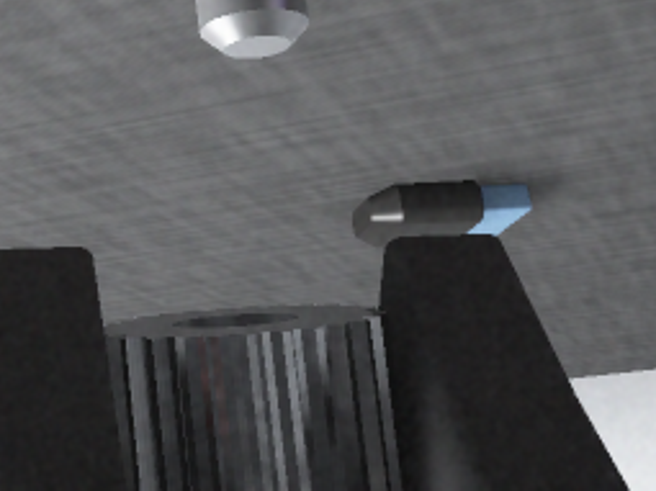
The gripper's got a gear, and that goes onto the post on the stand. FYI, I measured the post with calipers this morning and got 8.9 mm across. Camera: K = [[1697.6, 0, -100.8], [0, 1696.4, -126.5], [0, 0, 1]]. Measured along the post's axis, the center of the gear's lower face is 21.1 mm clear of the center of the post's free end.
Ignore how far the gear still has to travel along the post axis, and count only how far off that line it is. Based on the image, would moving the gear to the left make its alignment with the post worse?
Yes
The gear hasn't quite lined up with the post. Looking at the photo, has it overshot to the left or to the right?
It has overshot to the left.
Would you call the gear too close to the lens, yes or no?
No
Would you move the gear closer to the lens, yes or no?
Yes
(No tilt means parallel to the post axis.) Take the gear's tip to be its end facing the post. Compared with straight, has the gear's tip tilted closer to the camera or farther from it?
Closer to the camera.
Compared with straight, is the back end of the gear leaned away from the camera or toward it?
Away from the camera
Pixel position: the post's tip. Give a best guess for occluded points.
x=257, y=47
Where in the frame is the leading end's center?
x=234, y=320
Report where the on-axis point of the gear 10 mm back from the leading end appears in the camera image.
x=249, y=454
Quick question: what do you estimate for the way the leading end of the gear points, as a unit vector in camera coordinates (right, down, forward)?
[-0.08, -0.98, 0.18]
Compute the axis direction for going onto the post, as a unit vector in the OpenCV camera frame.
[-0.05, -0.90, 0.42]
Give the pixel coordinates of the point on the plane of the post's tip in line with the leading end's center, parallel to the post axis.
x=201, y=62
